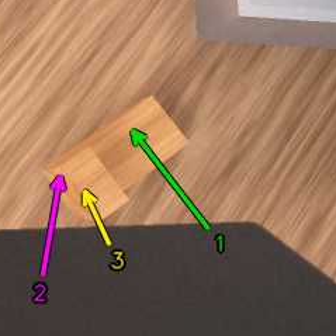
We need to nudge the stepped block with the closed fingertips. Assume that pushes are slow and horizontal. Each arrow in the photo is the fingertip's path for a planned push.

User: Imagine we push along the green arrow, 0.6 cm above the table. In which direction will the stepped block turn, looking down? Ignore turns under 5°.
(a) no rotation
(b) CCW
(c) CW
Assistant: b
